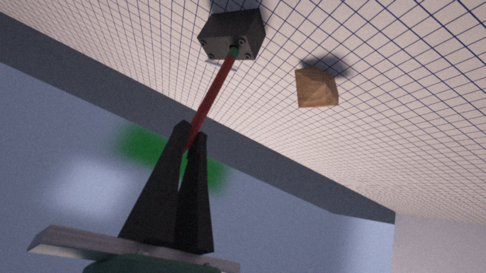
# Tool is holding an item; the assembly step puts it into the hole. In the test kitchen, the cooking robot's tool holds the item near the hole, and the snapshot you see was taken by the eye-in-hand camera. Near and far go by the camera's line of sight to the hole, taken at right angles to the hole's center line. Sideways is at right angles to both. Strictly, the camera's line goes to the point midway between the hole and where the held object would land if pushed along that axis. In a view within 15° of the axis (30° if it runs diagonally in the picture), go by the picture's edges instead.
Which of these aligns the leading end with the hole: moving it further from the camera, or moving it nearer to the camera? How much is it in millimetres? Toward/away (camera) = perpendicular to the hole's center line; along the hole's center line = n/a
2.9 mm further

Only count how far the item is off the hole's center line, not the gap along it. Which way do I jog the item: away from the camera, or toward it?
away
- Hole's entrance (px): (233, 48)
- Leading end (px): (235, 50)
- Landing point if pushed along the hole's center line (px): (236, 47)
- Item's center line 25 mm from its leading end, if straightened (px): (224, 71)
